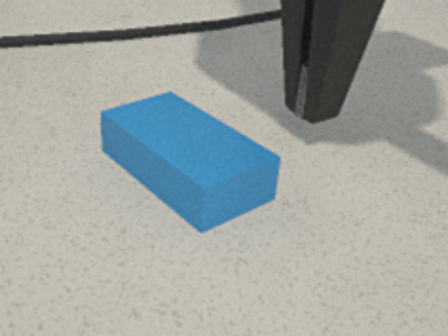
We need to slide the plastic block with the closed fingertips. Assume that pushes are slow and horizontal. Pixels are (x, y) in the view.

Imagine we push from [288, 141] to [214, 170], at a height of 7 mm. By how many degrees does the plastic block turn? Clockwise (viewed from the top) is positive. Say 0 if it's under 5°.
31
